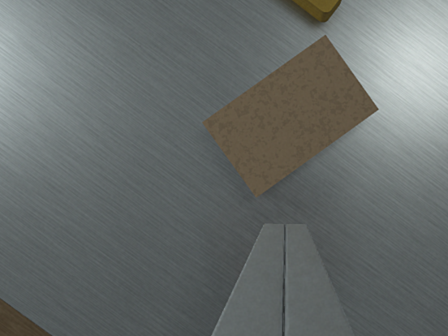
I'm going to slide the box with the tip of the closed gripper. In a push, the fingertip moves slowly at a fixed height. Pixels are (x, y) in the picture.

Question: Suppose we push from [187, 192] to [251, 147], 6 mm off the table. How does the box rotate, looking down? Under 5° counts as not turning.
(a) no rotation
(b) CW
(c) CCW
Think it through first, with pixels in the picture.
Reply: In the picture, it goes mostly right.
The center of mass is at [290, 118].
The push's line passes through the center of mass.
Pushing right, through the center of mass, slides it with almost no turn.
Answer: a
